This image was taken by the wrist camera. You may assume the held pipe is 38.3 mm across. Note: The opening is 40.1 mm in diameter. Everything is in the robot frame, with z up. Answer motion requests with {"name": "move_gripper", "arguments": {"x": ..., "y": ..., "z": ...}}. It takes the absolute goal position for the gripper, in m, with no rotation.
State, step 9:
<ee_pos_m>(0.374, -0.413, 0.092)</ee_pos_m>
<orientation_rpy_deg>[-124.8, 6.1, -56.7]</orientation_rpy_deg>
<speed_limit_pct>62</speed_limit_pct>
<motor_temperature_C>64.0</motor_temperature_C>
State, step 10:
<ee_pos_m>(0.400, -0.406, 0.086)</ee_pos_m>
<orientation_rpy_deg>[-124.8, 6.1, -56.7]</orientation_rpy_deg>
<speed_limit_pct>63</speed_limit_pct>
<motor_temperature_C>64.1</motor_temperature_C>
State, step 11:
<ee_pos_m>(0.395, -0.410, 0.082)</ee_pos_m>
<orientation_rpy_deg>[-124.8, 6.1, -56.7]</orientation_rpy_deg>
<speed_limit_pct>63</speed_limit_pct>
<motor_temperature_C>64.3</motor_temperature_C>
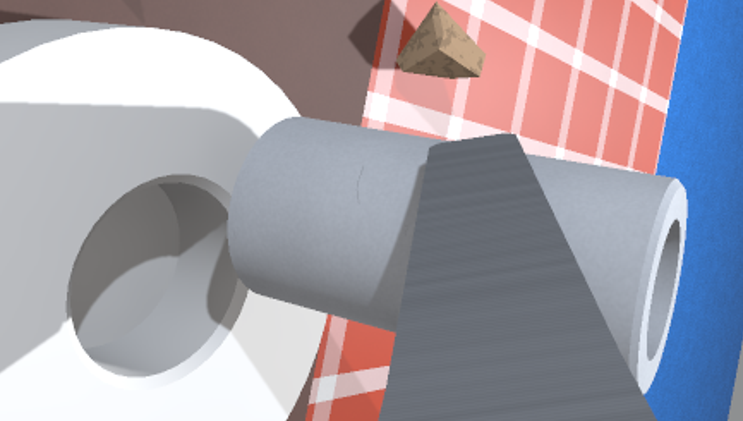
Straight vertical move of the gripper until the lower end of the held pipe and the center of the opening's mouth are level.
{"name": "move_gripper", "arguments": {"x": 0.395, "y": -0.410, "z": 0.070}}
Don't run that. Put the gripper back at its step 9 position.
{"name": "move_gripper", "arguments": {"x": 0.374, "y": -0.413, "z": 0.092}}
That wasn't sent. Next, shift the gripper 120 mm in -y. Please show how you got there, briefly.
Now at (0.395, -0.410, 0.082)
Move by (0.000, -0.120, 0.000)
x: 0.395 + 0.000 = 0.395
y: -0.410 - 0.120 = -0.530
z: 0.082 + 0.000 = 0.082
Final answer: {"name": "move_gripper", "arguments": {"x": 0.395, "y": -0.530, "z": 0.082}}
